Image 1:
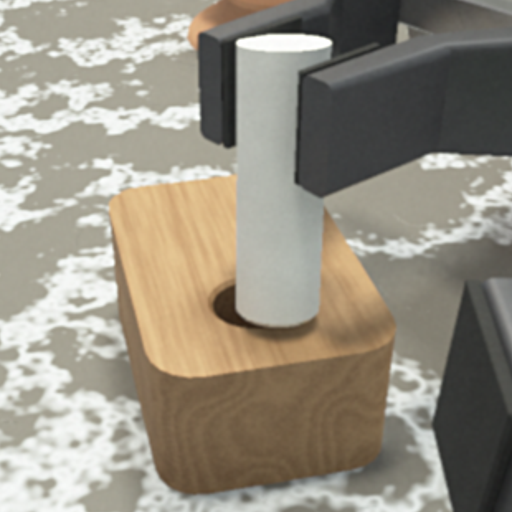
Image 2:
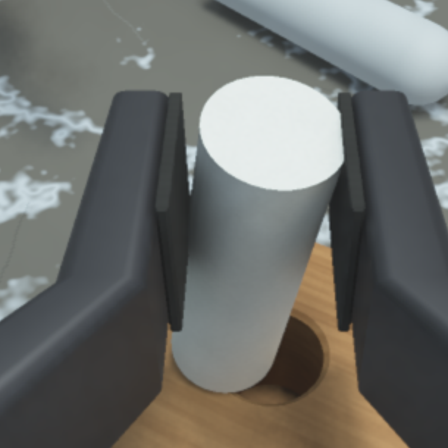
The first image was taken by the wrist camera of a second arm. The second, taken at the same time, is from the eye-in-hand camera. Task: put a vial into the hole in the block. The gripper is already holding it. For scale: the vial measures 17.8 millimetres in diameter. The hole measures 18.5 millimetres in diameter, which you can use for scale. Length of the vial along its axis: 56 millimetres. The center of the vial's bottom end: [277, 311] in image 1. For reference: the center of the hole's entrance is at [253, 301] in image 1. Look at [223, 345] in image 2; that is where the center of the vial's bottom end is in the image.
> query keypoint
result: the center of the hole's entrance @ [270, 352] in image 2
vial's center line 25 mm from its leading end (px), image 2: [241, 267]
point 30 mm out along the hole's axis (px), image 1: [254, 180]
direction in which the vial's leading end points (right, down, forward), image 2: [-0.14, 0.63, 0.76]
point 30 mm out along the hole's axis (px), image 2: [272, 235]
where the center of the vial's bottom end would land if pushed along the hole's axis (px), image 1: [277, 317]
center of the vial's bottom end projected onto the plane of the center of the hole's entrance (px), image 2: [223, 350]
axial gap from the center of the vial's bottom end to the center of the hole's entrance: 0.0017 m

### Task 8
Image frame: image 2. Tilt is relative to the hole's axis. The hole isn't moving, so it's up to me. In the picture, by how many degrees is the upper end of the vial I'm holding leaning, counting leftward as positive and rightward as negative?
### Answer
-8°

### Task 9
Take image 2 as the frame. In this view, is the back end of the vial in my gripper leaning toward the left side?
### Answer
No
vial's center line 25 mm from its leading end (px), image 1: [280, 199]

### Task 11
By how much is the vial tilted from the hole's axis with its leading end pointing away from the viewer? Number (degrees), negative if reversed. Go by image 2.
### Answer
8

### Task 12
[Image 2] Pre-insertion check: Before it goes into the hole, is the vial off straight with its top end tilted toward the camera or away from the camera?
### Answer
Its top end is tilted 8° toward the camera.

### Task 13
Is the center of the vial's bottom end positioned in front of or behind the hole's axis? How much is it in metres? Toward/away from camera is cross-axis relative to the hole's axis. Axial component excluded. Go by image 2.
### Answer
0.0005 m behind
